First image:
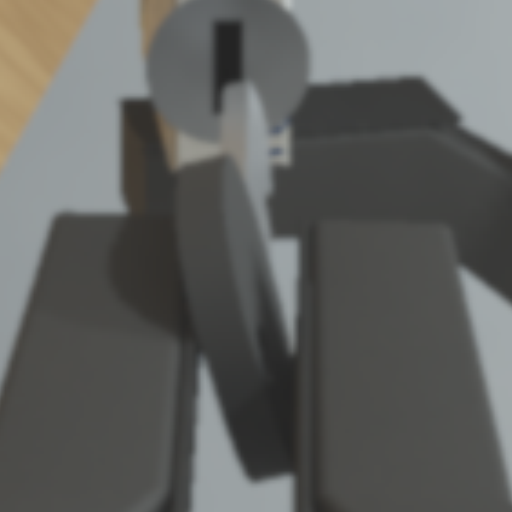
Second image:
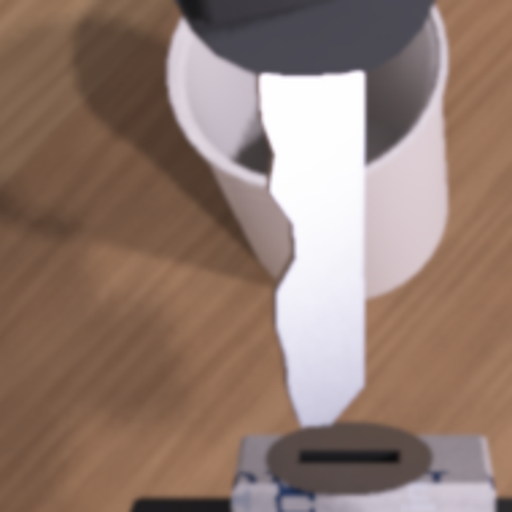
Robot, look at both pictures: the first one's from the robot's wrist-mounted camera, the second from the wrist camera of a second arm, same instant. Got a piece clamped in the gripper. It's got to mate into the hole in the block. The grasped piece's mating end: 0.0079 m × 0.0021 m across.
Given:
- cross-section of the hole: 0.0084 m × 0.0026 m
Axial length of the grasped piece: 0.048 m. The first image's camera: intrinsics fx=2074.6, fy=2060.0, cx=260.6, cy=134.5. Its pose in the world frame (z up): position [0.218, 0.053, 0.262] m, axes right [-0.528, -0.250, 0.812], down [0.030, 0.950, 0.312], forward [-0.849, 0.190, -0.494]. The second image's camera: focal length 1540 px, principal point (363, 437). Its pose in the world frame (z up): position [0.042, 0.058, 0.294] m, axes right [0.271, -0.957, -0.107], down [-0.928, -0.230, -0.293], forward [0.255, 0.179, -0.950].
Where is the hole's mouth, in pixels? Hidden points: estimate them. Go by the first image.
(228, 67)
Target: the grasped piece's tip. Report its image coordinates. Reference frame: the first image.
(250, 114)
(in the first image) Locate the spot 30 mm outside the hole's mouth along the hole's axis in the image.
(278, 205)
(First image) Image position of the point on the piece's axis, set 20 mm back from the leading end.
(246, 210)
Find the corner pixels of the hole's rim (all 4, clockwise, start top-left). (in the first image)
(213, 19), (243, 18), (243, 113), (213, 114)
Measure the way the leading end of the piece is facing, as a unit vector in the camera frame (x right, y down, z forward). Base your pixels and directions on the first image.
[0.01, -0.36, 0.93]
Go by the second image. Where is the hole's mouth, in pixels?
(349, 457)
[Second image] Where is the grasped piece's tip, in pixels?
(313, 421)
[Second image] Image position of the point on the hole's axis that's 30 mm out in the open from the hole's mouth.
(347, 96)
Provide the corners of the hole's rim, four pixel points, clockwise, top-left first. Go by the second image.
(299, 450), (399, 450), (400, 464), (298, 464)
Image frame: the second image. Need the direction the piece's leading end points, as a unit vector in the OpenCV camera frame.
[0.00, 0.95, 0.30]
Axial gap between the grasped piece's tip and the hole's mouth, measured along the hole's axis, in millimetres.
3.9 mm
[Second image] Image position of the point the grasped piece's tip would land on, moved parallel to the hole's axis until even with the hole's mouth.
(314, 464)
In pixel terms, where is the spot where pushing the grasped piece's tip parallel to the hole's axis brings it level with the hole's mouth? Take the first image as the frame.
(244, 98)
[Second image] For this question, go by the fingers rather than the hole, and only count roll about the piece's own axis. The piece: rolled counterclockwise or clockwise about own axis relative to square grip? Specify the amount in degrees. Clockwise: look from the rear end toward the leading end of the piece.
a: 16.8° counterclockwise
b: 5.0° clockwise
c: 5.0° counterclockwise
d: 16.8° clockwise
a
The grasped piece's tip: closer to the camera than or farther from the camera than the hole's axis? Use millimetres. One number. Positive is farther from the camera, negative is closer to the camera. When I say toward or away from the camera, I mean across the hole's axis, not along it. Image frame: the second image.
-1.3
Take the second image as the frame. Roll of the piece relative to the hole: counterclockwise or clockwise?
counterclockwise
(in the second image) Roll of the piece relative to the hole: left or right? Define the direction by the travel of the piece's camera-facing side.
right
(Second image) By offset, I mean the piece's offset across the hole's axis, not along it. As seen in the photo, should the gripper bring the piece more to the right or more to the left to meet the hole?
It should bring it more to the right.
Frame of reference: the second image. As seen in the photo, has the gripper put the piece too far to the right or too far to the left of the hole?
It has put it too far to the left.
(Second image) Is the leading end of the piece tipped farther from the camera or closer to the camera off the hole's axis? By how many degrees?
8.1° closer
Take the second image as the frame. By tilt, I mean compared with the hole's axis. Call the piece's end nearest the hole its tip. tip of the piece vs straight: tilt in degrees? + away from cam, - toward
-8.1°
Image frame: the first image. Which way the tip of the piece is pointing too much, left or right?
It points too much to the right.
